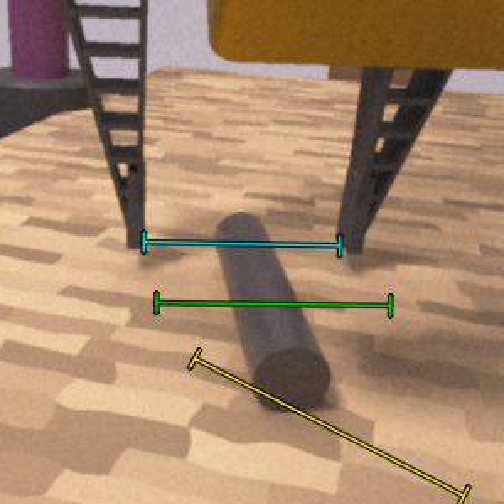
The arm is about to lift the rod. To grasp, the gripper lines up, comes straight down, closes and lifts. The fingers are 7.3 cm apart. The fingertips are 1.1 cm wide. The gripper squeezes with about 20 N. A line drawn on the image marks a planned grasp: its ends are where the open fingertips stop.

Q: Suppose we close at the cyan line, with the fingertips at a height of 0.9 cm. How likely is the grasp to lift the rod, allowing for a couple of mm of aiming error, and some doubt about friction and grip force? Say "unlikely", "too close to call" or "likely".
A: likely
